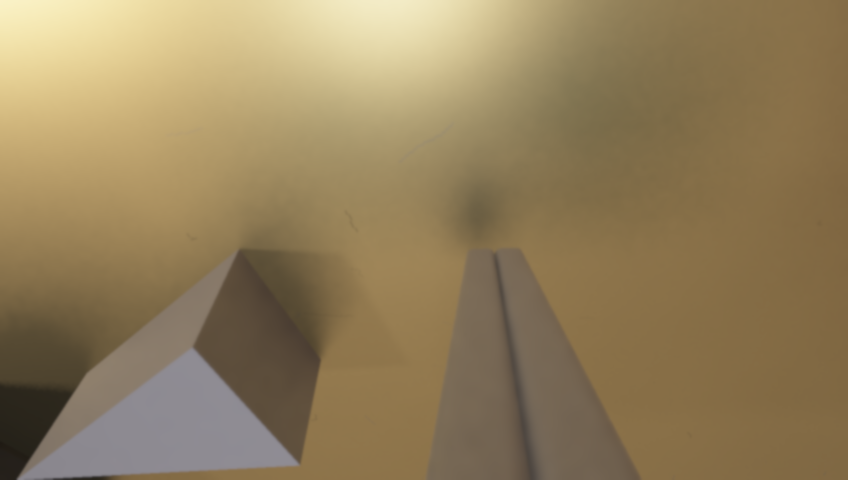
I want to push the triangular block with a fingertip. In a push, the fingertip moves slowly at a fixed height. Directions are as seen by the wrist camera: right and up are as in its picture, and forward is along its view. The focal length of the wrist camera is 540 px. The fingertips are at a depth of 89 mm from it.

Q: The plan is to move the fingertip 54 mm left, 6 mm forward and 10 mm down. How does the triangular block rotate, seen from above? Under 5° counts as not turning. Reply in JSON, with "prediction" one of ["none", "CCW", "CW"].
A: {"prediction": "CCW"}

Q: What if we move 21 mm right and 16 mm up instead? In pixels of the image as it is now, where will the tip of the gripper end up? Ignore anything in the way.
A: [621, 182]
